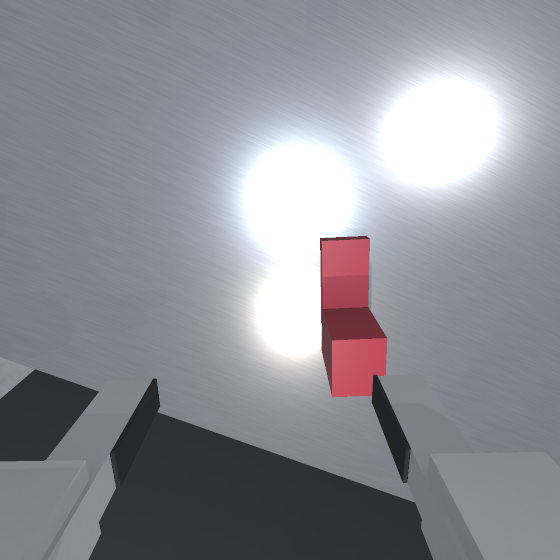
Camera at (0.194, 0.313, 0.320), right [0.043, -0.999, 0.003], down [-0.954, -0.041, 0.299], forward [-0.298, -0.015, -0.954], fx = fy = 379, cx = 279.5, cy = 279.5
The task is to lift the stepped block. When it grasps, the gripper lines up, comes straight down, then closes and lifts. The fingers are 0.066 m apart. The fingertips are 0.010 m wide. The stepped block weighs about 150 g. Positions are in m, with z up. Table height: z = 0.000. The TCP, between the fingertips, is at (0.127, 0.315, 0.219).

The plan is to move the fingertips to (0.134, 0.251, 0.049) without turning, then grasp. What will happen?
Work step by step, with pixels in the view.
Open fingertips: (315, 251) and (405, 250)
Their height above the table: 0.049 m
Way in: clear.
Between the pads: nothing. They close 0.036 m short of it.
Answer: The fingers miss it, and close on air.

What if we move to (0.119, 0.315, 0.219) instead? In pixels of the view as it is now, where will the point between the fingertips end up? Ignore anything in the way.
(264, 412)

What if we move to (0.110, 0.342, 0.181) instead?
(202, 370)

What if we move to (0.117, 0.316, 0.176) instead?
(265, 351)

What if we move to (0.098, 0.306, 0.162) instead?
(286, 374)
